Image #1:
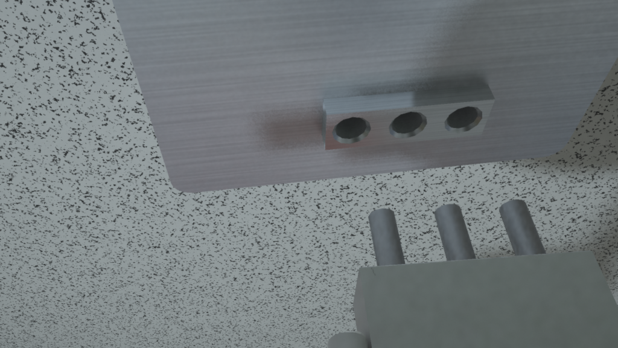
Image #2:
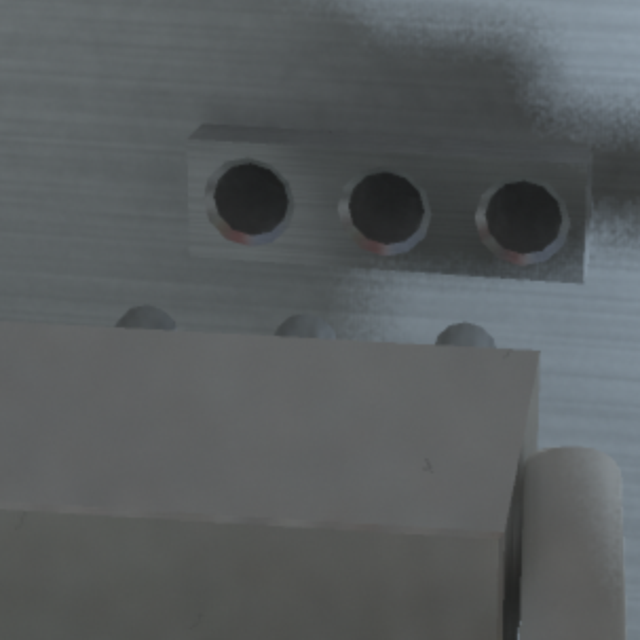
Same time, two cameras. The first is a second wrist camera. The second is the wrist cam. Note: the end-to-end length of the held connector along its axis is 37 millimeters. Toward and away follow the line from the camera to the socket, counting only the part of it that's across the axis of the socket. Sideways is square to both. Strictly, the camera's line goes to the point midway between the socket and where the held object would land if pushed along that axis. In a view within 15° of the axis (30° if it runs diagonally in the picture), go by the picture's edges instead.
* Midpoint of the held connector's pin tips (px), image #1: [447, 211]
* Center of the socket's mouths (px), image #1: [407, 125]
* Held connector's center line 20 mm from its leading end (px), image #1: [478, 316]
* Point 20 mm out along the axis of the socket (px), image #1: [434, 203]
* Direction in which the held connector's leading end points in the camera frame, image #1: [-0.08, -0.79, 0.61]
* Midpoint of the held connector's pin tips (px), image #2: [305, 343]
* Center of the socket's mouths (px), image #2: [384, 211]
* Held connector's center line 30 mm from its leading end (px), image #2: [204, 550]
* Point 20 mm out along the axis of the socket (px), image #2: [330, 301]
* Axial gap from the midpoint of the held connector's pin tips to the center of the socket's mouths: 23.3 mm
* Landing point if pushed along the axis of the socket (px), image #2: [372, 233]
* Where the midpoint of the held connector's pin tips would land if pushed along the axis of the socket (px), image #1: [414, 118]
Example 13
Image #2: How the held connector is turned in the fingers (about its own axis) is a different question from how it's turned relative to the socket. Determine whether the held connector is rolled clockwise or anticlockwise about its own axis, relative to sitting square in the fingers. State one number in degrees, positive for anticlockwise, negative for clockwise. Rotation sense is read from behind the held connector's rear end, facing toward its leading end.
-1.2
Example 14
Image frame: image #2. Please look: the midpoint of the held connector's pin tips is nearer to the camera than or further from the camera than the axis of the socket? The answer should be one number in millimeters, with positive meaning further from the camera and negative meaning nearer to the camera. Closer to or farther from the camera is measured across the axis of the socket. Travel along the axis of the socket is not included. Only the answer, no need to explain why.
2.3
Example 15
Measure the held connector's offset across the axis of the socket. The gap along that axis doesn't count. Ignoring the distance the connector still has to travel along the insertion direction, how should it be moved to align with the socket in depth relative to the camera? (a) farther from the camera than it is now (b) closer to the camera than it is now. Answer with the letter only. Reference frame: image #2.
b
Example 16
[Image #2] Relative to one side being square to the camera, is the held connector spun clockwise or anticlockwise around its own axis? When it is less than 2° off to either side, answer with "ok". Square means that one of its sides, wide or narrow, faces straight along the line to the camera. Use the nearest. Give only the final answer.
Anticlockwise
